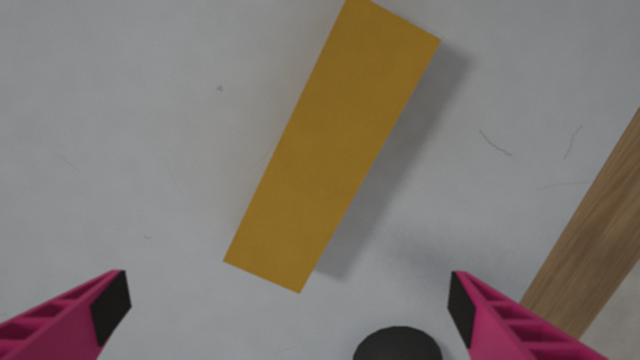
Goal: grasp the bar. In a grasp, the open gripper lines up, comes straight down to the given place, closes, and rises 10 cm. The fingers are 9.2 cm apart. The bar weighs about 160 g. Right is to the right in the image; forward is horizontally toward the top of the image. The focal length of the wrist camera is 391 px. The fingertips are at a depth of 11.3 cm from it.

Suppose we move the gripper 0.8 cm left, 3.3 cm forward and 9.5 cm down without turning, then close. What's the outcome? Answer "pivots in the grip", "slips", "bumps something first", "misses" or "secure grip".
bumps something first
